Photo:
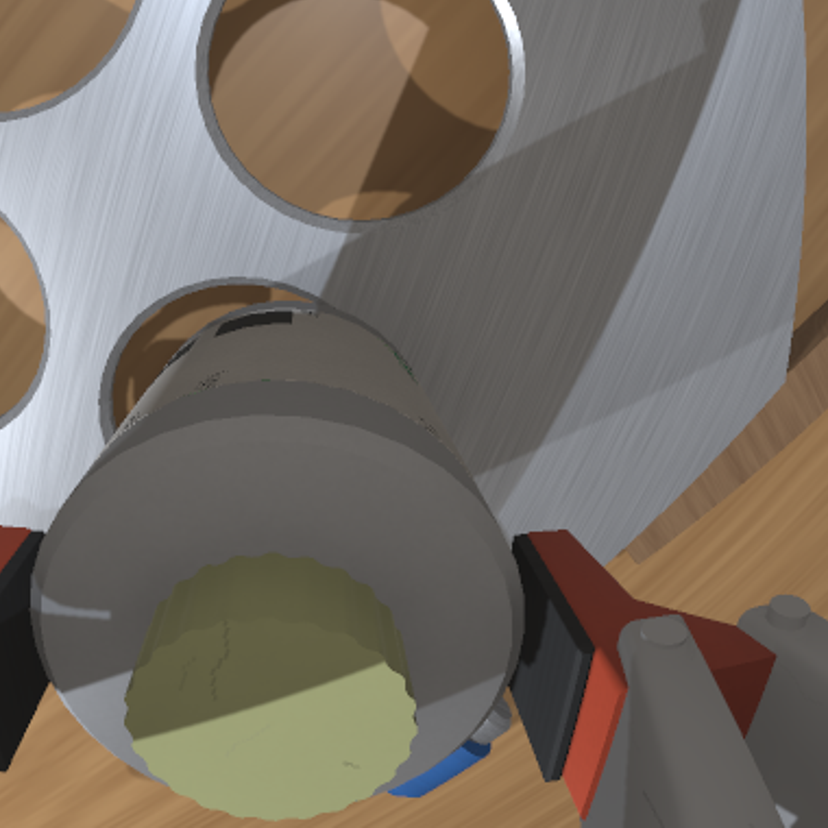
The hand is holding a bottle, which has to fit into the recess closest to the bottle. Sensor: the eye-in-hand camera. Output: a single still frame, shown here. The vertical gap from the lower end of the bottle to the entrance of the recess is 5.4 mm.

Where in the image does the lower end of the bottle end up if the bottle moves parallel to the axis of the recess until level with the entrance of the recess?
(289, 425)
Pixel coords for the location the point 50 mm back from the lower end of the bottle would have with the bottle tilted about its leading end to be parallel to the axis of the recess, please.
(278, 587)
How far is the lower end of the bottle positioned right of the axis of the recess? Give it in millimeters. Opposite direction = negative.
9.8
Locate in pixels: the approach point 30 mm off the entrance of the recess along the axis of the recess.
(229, 494)
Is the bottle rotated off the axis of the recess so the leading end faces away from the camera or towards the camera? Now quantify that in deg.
away, 6°
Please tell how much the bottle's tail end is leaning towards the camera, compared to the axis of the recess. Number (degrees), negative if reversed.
6
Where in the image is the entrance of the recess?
(243, 422)
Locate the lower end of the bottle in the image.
(288, 436)
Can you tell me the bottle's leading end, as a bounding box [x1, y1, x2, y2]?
[160, 309, 417, 549]
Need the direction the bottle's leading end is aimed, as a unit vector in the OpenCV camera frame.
[0.00, -0.17, 0.99]
